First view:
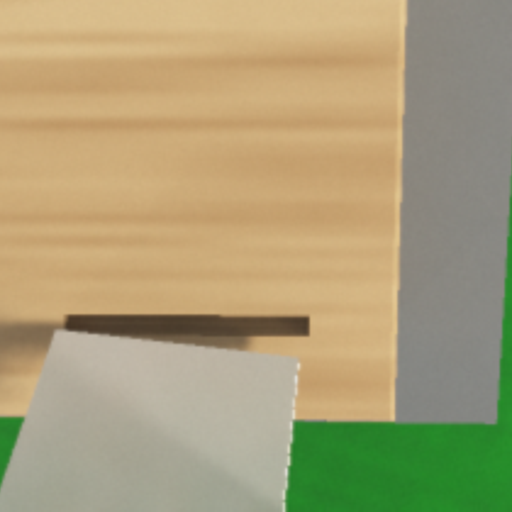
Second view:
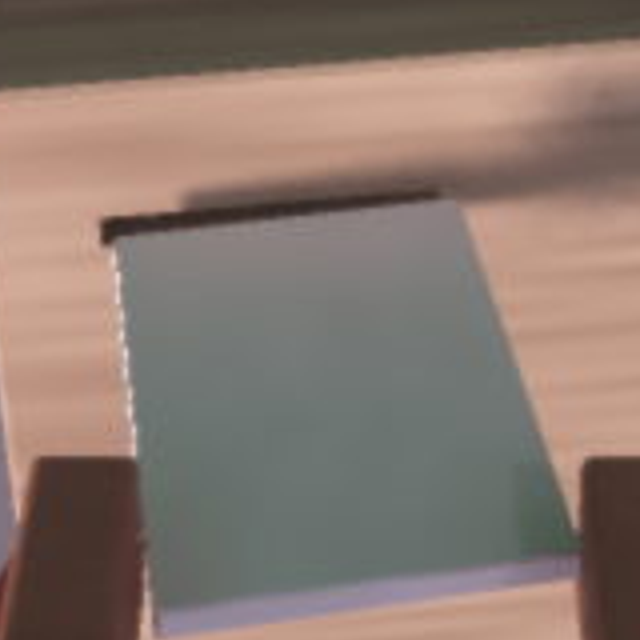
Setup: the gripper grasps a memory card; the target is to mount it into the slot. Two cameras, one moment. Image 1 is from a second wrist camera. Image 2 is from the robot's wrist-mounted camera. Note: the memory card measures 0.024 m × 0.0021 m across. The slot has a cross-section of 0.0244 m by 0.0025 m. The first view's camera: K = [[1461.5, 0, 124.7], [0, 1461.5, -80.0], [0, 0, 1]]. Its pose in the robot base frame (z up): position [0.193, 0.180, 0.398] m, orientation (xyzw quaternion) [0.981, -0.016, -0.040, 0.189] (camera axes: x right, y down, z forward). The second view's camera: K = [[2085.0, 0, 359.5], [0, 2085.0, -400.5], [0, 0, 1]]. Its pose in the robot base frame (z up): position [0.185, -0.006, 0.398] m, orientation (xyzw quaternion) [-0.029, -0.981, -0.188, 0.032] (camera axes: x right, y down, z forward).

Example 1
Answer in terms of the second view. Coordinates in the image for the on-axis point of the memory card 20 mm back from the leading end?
(336, 438)
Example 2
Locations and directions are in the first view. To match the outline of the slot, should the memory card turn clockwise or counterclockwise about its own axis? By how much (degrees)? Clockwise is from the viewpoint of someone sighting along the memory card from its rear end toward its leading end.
3 deg counterclockwise
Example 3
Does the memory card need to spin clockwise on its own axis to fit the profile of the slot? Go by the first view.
no
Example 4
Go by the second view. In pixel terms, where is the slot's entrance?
(273, 218)
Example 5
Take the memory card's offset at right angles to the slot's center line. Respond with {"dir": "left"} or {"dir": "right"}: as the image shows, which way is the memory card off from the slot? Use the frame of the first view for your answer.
{"dir": "left"}
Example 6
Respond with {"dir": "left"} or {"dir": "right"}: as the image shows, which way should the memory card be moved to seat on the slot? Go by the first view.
{"dir": "right"}
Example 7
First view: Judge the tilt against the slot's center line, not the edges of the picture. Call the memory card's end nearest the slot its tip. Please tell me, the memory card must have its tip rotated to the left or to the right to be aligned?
To the left.
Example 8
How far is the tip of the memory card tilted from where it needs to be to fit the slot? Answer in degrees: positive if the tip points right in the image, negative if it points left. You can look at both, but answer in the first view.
+6°
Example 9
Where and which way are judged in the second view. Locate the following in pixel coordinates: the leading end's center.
(288, 228)
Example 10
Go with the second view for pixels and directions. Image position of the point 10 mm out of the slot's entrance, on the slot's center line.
(278, 315)
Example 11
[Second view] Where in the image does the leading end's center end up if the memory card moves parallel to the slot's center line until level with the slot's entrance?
(286, 204)
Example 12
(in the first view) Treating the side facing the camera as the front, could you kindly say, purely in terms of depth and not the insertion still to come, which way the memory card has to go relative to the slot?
Toward the front
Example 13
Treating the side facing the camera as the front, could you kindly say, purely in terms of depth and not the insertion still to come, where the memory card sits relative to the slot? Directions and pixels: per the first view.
Behind it
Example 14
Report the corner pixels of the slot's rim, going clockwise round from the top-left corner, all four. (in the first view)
(63, 313), (309, 315), (309, 336), (65, 334)
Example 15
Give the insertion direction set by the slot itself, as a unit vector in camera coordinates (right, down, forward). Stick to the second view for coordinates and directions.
[-0.07, -0.37, 0.93]
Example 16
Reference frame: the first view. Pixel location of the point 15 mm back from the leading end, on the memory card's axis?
(151, 458)
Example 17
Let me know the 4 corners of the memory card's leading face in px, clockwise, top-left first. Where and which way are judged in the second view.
(113, 235), (457, 196), (457, 221), (114, 261)
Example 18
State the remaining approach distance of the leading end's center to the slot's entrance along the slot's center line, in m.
0.003 m
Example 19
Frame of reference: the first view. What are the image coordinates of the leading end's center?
(175, 350)
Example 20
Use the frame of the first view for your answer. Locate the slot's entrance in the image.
(186, 325)
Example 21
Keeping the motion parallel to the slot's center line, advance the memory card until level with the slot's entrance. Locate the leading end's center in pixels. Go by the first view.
(176, 334)
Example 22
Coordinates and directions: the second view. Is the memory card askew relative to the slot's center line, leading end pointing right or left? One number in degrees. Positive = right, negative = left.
-6
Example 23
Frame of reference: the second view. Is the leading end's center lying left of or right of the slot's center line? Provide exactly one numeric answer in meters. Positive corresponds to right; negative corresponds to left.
+0.001
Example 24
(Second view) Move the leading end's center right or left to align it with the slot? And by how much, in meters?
0.001 m left
